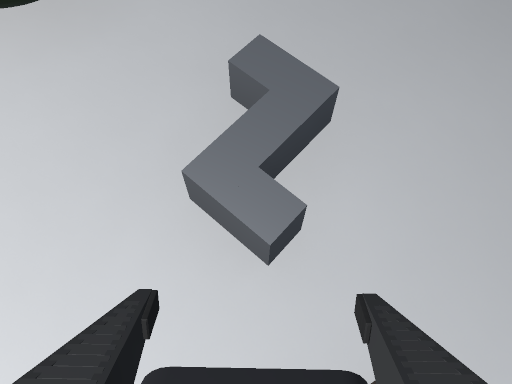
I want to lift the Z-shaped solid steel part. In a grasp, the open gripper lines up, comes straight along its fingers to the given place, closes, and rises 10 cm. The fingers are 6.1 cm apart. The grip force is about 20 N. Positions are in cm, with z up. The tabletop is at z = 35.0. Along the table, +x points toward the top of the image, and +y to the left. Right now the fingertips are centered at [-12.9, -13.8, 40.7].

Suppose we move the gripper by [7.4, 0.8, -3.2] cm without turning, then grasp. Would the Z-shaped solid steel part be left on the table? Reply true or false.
true

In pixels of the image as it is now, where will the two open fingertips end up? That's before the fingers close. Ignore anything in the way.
[171, 148] and [307, 151]

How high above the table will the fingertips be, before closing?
2.5 cm
